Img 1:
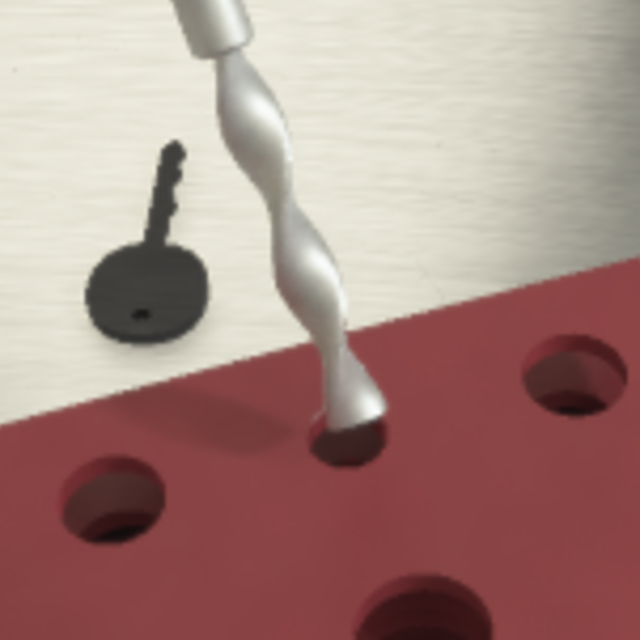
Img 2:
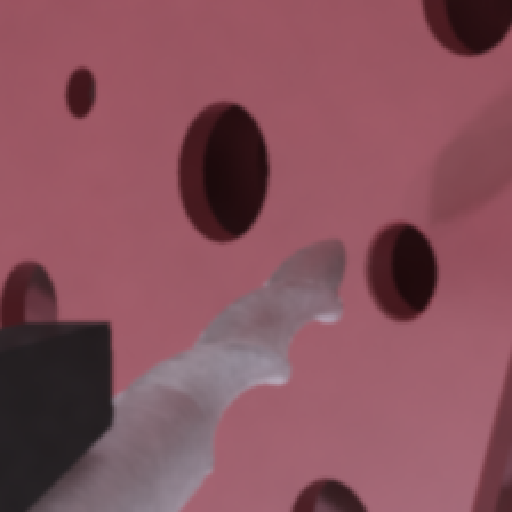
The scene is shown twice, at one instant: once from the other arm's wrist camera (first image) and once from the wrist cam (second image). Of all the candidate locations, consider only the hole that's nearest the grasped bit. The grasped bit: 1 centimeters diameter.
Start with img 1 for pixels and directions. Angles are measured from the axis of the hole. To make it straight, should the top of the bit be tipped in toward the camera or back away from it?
It should be tipped 32 degrees in toward the camera.
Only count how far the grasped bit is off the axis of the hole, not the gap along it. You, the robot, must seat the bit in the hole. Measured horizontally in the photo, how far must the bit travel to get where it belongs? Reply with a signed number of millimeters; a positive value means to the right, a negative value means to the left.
-2 mm
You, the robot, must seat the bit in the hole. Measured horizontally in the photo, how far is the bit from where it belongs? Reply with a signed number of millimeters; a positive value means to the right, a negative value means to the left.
+2 mm
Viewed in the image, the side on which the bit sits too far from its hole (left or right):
Right
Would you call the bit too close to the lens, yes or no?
Yes
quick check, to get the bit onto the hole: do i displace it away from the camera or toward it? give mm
away from the camera, 4 mm
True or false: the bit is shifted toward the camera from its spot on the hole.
True
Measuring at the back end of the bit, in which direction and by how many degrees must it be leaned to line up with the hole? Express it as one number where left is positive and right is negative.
-15°
